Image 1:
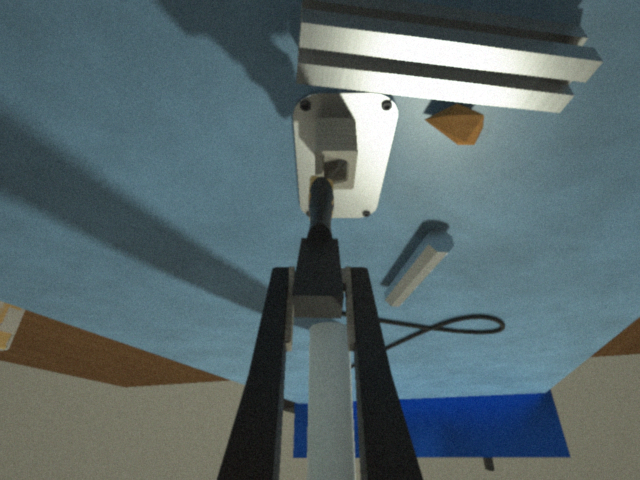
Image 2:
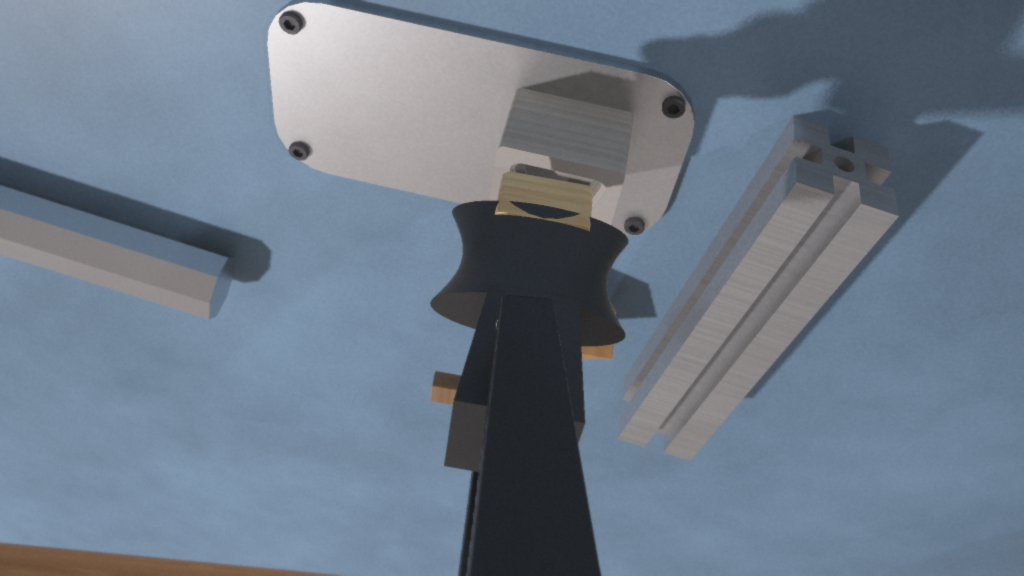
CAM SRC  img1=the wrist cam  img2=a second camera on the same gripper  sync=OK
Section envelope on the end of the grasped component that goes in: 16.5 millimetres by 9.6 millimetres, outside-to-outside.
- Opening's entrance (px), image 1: [335, 171]
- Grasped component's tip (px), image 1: [321, 188]
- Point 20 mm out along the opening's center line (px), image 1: [336, 210]
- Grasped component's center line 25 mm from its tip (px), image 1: [320, 238]
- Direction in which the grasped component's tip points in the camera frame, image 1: [0.03, -0.83, 0.56]
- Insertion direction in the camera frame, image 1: [0.00, -0.86, 0.51]
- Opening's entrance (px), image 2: [554, 193]
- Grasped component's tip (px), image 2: [544, 197]
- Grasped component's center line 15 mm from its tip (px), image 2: [536, 255]
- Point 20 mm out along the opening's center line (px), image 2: [537, 267]
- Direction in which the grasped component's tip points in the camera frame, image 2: [0.11, -0.72, 0.68]
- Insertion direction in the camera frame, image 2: [0.18, -0.73, 0.66]
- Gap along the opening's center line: 8 mm
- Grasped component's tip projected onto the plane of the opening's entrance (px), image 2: [551, 169]
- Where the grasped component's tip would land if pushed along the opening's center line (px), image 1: [321, 174]

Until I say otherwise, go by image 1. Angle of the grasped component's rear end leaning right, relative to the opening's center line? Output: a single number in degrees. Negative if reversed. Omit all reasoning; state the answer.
-1

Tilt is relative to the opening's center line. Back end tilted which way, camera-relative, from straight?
Toward the camera.

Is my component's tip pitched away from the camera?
Yes.

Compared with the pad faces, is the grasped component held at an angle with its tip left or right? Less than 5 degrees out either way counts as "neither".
neither

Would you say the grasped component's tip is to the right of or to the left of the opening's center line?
Left

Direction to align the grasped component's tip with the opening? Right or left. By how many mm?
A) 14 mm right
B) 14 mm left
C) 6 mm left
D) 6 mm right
D

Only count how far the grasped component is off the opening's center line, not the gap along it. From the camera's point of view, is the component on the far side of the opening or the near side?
The far side

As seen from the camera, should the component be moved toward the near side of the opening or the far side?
near

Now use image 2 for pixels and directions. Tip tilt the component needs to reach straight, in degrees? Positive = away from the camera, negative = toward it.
-2°

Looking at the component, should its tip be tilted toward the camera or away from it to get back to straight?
toward
